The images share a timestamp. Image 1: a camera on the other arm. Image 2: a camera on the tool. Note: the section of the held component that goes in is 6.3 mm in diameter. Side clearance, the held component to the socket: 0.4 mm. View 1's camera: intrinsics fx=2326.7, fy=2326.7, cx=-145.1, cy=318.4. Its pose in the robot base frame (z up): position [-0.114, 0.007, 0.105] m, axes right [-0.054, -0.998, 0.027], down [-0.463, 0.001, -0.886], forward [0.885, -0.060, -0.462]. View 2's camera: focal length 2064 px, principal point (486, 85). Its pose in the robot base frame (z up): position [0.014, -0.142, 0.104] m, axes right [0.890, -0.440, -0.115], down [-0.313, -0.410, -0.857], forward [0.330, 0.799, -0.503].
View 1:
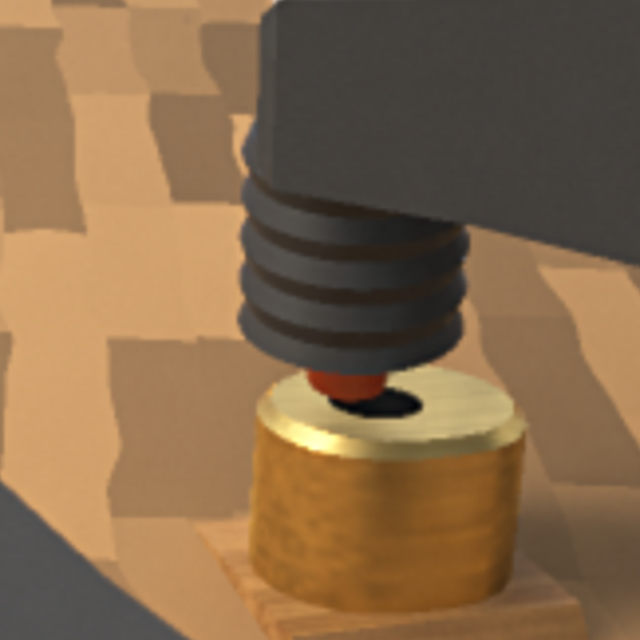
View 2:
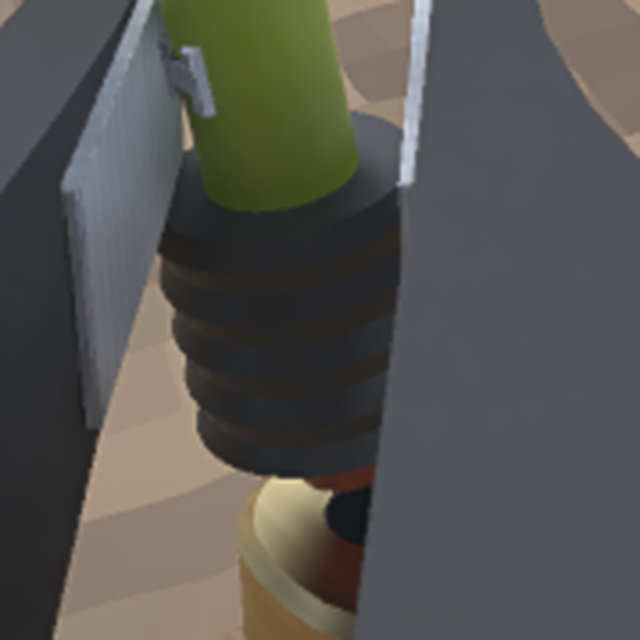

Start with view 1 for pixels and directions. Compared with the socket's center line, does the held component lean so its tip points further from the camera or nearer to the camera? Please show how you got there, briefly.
Tip at (347, 381)
10 mm back along its center line: (352, 267)
If it were straight, that would be at (355, 260)
The difference has a component of 6.0 px nearer to the camera
At about 4.01 px/mm, that's 6.0 / 4.01 = 1.5 mm
Its back end leans asin(1.5 / 10) = 9° that way, so its tip points further from the camera
So: further
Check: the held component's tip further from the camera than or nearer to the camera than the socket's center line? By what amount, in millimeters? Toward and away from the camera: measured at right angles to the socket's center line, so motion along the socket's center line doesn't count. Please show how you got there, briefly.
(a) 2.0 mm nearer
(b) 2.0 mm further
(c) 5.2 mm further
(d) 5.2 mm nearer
View 1: tip at (347, 381), socket at (375, 402)
View 2: tip at (346, 463), socket at (382, 511)
Let g be the gap along the axis, d the offset away from view 1's camera, and s the offset to the right in view 1
s ≈ -2.3 mm
In view 1 it looks 1.4 mm out along the axis: 0.93 g + 0.36 d = 1.4
In view 2 it looks -2.2 mm across the axis (right is positive): 0.99 d + 0.11 s = -2.2
Solving: g = 2.3 mm, d = -2.0 mm
So: a
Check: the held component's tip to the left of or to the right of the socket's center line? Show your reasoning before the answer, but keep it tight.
Tip at (347, 381), socket at (375, 402)
Gap along the axis ≈ 2.3 mm
Pushed straight in, it lands at (345, 408)
Its miss has a component of 29.9 px to the left
Scale that way ≈ 12.96 px/mm
Offset = 29.9 / 12.96 = 2.3 mm
So: left
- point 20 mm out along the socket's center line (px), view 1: (394, 158)
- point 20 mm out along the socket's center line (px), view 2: (375, 237)
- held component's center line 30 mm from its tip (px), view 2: (253, 42)
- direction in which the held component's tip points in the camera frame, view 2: [0.15, 0.89, 0.43]
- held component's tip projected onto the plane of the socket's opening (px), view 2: (347, 492)
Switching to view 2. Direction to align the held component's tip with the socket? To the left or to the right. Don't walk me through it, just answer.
right
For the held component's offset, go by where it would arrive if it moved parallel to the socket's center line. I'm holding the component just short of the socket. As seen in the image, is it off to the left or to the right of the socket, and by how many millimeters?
To the left, 2.2 mm
